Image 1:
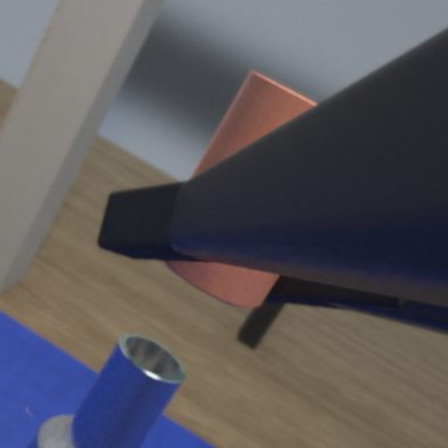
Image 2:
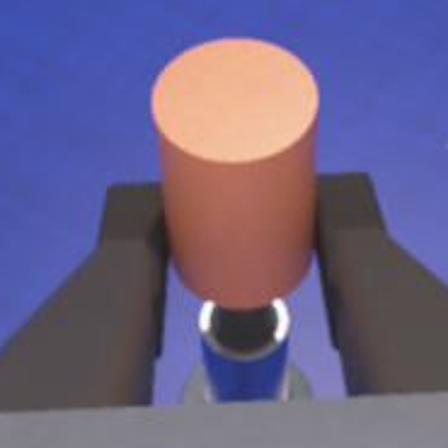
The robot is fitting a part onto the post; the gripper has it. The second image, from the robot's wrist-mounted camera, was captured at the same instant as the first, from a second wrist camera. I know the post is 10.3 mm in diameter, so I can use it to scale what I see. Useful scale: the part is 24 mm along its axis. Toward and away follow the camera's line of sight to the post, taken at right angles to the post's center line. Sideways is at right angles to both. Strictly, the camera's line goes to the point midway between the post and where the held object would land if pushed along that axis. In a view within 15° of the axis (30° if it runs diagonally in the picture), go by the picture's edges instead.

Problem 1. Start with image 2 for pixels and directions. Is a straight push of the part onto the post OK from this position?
Yes. It's lined up and straight, so guide it straight on.
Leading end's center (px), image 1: x=206, y=272
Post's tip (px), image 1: x=153, y=356
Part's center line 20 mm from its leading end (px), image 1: x=290, y=134
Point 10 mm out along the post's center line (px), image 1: x=189, y=297
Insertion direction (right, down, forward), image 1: [-0.44, 0.83, 0.33]
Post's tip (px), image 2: x=244, y=320
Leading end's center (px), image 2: x=242, y=249
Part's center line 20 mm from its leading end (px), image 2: x=236, y=128
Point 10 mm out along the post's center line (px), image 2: x=242, y=270
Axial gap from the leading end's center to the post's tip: 14.1 mm
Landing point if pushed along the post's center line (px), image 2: x=244, y=321
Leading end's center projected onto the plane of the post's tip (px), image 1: x=153, y=357
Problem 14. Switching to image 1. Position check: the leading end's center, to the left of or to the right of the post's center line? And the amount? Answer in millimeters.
Right, 0.2 mm
